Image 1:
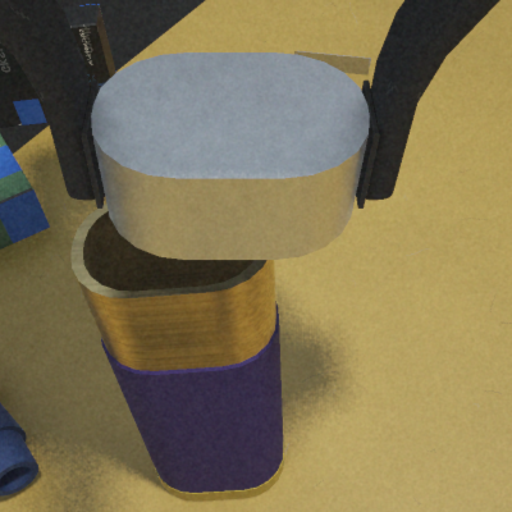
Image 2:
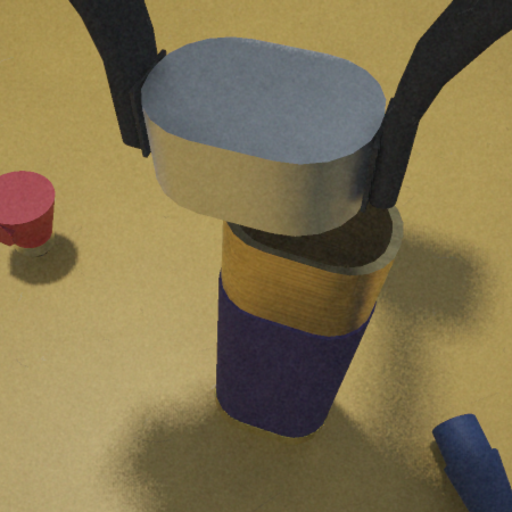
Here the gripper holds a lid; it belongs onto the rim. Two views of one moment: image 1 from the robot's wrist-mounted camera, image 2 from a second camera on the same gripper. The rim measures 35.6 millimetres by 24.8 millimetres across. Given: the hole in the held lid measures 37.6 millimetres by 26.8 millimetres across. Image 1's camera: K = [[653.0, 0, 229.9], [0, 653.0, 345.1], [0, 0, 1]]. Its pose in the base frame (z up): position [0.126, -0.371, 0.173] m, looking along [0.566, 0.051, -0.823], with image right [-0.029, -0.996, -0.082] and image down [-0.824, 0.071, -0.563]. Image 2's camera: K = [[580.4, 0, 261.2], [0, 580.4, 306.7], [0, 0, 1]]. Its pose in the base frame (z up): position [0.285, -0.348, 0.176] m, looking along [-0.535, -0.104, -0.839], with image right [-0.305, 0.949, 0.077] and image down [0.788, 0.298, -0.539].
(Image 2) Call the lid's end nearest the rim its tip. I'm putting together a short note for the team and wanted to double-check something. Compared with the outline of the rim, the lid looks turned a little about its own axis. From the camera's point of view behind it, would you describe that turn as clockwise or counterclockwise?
Clockwise

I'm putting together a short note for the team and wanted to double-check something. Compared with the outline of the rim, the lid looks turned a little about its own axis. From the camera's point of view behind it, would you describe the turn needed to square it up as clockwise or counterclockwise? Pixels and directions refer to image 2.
Counterclockwise

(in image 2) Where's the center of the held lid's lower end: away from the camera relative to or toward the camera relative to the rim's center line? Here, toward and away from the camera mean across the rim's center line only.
Away

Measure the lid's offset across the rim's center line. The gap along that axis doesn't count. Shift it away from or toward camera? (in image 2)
Toward

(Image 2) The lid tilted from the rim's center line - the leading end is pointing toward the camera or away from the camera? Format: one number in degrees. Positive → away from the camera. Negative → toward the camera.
-1

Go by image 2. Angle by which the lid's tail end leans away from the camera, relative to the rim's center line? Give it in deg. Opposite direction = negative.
+1

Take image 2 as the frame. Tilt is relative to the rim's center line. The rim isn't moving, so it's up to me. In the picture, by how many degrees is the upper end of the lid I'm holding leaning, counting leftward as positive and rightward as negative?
5°

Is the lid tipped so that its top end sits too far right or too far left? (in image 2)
left

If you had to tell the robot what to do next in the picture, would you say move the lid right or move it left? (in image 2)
I'd say move it right.

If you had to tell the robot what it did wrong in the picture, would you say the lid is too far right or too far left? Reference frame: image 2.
I'd say it's too far left.
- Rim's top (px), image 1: [171, 240]
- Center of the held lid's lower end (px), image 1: [230, 194]
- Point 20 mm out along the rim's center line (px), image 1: [150, 147]
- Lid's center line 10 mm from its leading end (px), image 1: [230, 145]
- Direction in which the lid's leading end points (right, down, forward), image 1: [0.00, 0.56, 0.83]
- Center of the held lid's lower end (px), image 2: [262, 169]
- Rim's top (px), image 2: [313, 215]
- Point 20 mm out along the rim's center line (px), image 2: [332, 135]
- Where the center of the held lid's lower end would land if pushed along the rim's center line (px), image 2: [259, 202]
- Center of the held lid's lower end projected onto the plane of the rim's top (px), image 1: [234, 232]
